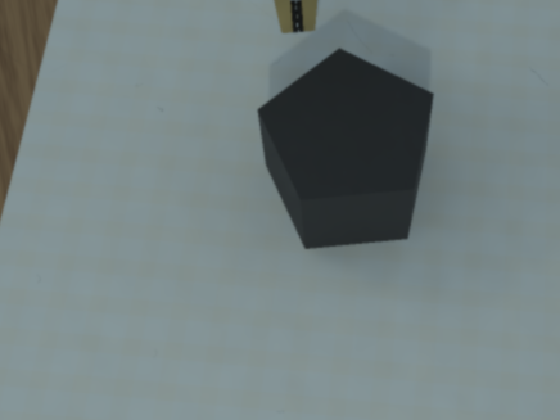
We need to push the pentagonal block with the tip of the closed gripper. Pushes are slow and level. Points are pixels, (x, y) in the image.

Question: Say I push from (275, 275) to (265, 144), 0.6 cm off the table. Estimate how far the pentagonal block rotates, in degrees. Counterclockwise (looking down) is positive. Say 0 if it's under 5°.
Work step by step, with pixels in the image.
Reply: In the image, it goes mostly up.
The center of mass is at (349, 155). Projected to the push's height, it's at (349, 173).
The push's line passes left of the center of mass.
Pushing up, left of the center of mass, turns it clockwise.
Answer: -15
